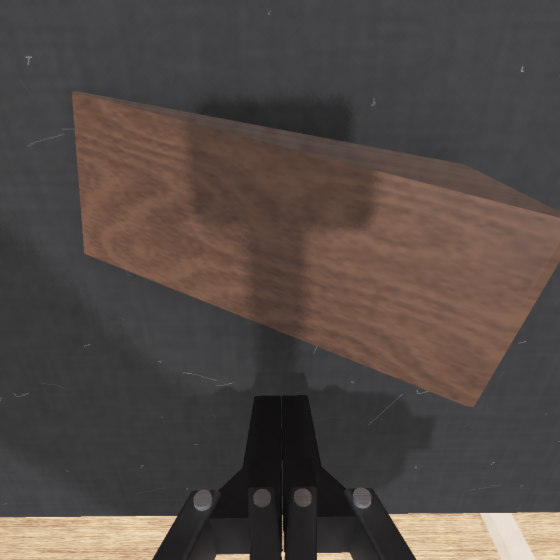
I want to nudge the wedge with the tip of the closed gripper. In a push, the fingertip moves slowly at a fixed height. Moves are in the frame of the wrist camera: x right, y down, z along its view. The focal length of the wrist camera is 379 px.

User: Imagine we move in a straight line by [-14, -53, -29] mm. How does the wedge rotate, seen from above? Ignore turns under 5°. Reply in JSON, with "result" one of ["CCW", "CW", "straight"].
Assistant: {"result": "CW"}

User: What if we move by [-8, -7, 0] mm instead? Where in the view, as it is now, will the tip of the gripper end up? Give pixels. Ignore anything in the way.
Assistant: [259, 392]

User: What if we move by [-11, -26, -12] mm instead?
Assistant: [246, 344]
